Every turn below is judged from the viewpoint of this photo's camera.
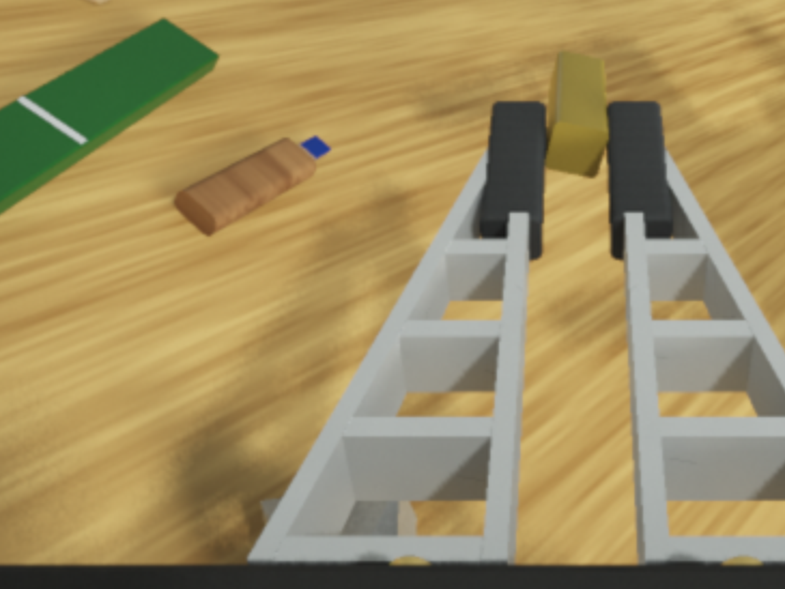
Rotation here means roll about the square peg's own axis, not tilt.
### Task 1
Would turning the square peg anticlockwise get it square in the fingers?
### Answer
Yes
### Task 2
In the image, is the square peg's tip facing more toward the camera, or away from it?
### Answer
Away
